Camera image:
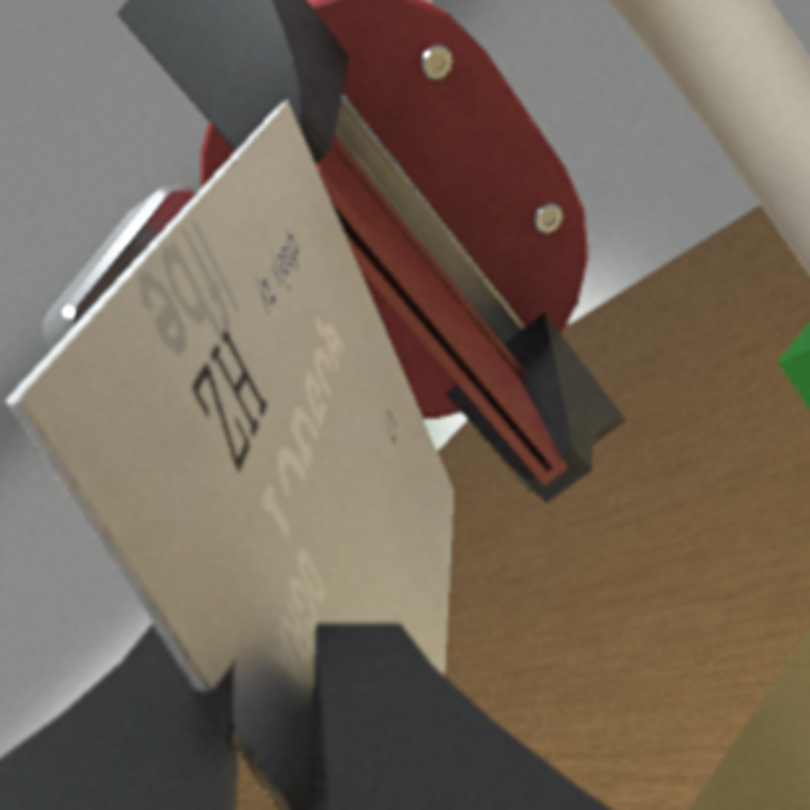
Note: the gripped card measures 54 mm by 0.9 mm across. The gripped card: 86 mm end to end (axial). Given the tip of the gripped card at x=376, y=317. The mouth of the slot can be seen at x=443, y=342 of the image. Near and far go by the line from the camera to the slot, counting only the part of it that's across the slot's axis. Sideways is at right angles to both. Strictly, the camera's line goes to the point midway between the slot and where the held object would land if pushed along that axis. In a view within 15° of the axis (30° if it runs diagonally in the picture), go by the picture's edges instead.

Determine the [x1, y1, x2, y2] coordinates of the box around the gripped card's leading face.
[286, 112, 450, 484]
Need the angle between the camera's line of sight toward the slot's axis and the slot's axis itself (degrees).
21.6°
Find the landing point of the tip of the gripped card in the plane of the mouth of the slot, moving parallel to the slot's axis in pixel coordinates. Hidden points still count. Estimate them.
x=370, y=294
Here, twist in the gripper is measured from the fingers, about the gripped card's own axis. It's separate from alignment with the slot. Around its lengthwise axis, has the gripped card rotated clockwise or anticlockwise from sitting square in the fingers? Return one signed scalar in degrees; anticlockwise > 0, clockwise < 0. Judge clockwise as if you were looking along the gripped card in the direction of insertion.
27.5
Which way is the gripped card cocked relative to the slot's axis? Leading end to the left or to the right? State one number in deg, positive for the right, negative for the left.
9.3
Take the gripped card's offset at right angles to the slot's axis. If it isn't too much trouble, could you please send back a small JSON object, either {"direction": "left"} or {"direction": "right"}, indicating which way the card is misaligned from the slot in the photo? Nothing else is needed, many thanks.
{"direction": "left"}
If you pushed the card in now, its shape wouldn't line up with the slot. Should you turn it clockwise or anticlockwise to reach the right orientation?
Turn it anticlockwise.
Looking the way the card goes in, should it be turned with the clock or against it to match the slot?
Against it
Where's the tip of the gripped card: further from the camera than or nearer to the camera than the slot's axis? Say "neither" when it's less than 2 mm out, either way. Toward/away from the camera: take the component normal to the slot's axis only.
Nearer
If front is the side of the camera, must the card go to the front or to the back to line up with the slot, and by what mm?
To the back, 10 mm.
